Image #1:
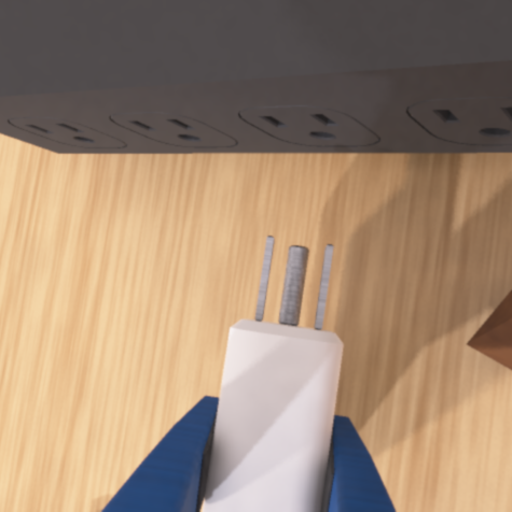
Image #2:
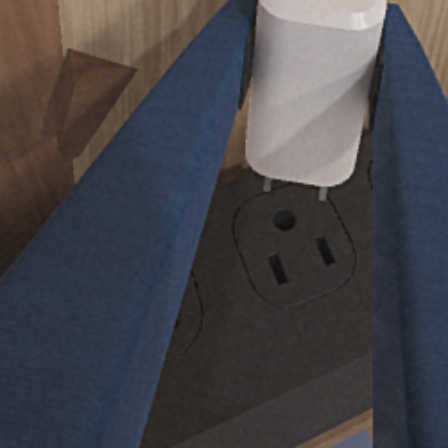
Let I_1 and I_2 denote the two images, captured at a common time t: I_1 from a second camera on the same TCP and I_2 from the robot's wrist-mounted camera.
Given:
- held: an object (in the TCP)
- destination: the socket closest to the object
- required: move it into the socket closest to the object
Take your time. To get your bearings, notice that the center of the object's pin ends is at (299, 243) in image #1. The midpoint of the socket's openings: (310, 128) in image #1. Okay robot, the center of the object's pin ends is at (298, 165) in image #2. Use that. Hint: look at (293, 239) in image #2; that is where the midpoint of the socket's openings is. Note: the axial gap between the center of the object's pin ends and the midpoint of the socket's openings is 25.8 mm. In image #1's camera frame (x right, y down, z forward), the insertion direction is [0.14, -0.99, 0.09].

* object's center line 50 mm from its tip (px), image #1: (267, 470)
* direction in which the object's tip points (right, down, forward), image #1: [0.14, -0.99, 0.09]
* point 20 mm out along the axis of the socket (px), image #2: (300, 189)
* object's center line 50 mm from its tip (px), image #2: (321, 6)
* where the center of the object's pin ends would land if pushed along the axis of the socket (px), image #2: (289, 231)
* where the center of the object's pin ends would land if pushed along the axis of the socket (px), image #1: (316, 131)
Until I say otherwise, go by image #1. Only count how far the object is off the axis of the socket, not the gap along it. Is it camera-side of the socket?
No.
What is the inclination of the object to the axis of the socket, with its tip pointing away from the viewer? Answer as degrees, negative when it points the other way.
0
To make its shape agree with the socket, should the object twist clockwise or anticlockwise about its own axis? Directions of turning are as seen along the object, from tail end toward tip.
anticlockwise
